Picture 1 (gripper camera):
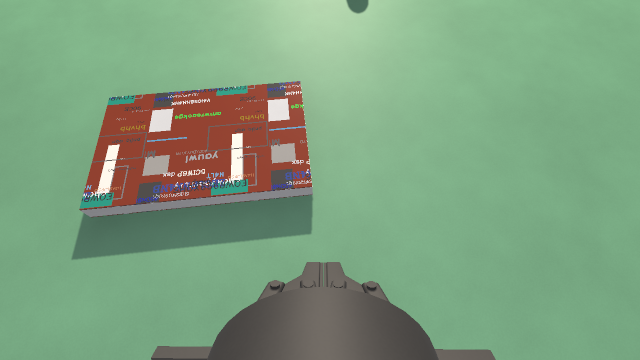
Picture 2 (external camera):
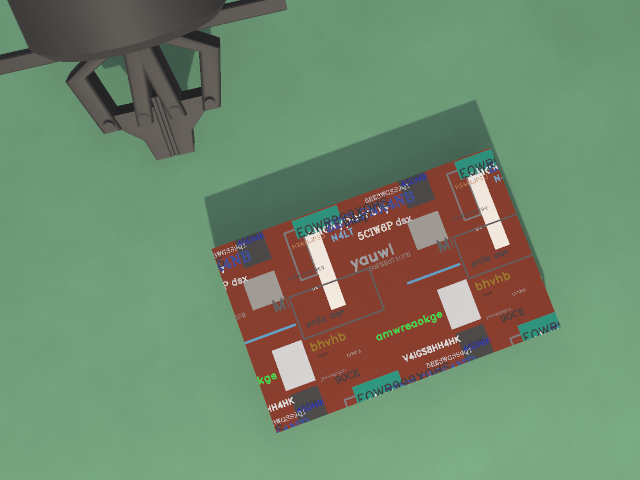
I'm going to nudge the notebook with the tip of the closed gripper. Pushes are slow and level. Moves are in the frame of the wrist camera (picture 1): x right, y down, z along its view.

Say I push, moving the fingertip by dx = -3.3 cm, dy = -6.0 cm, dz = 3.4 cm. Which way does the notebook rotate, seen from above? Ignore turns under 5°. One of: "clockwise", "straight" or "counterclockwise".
counterclockwise

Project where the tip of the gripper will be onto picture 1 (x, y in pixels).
(269, 158)

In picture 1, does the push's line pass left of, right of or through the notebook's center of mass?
Right of it
